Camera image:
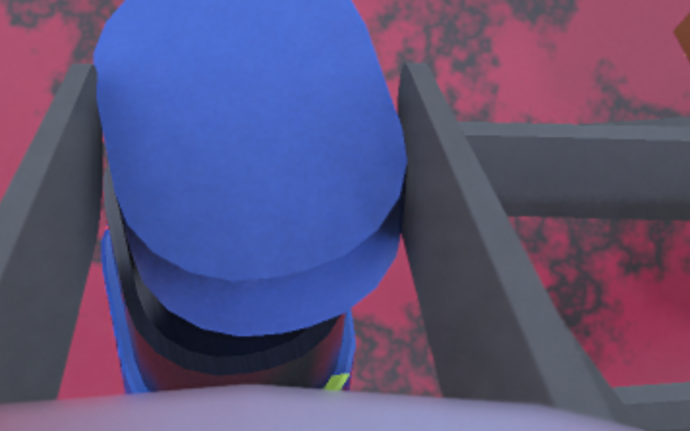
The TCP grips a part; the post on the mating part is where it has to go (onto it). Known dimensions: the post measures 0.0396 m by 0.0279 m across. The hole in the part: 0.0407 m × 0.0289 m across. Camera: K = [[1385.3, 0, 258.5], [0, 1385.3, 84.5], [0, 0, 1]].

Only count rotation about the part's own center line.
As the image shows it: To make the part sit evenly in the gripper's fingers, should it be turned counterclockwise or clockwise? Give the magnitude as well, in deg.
Clockwise, 12°

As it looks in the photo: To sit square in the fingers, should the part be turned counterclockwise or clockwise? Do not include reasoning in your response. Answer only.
Clockwise

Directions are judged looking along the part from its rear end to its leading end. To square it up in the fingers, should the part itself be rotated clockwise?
Yes
